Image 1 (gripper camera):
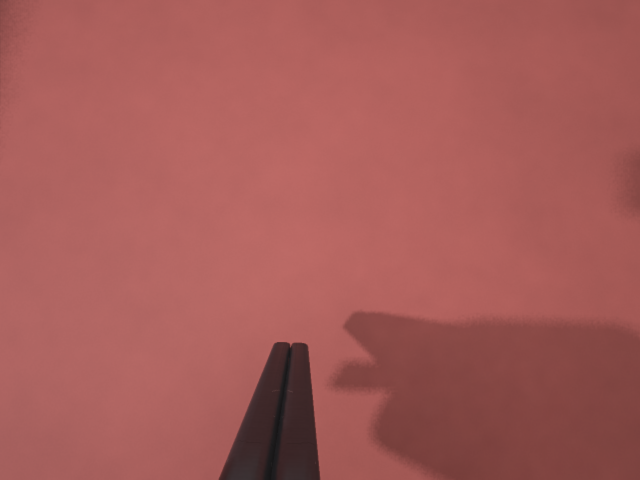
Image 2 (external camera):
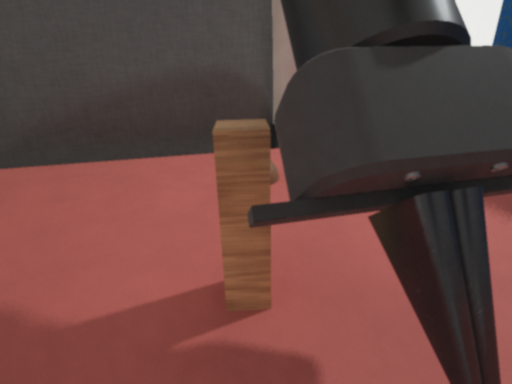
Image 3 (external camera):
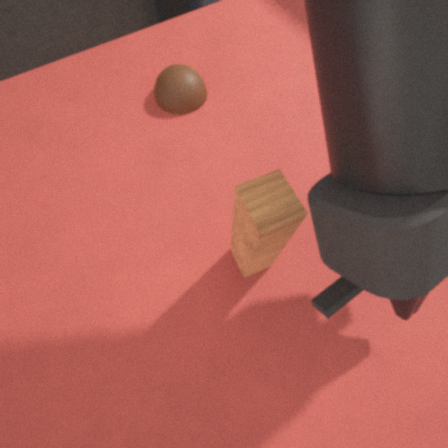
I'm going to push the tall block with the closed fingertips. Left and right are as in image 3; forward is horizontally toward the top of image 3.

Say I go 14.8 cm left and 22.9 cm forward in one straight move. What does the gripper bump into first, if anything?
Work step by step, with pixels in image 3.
Path of the gripper's tip: (406, 312) to (204, 83)
Height above the table: 2.8 cm to 2.8 cm
After 1.6 cm, the body of the gripper hits the tall block at (290, 186).
Answer: The tall block
